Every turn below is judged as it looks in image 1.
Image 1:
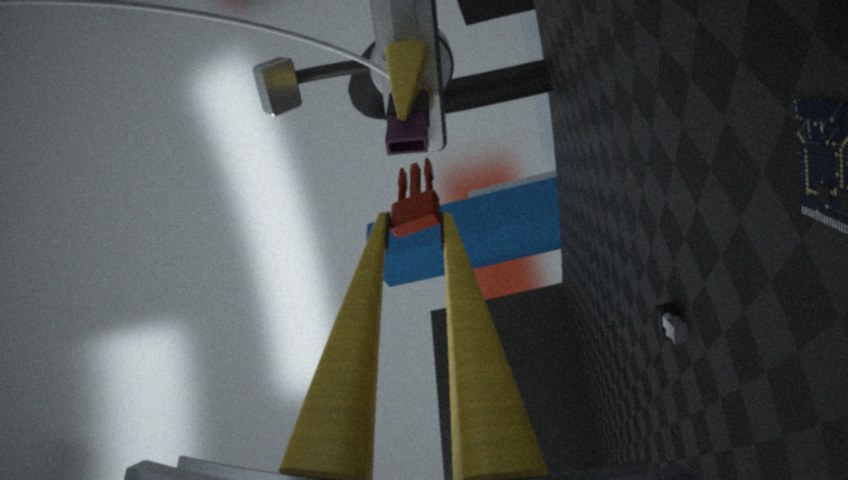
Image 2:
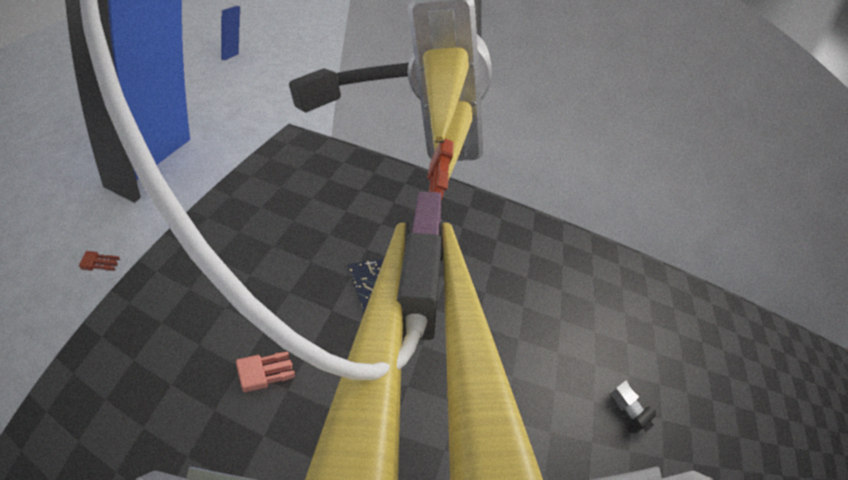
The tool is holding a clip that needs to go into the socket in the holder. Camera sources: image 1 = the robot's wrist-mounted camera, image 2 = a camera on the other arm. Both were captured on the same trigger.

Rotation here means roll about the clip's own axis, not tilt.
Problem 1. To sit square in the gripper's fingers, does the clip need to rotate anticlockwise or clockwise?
Clockwise
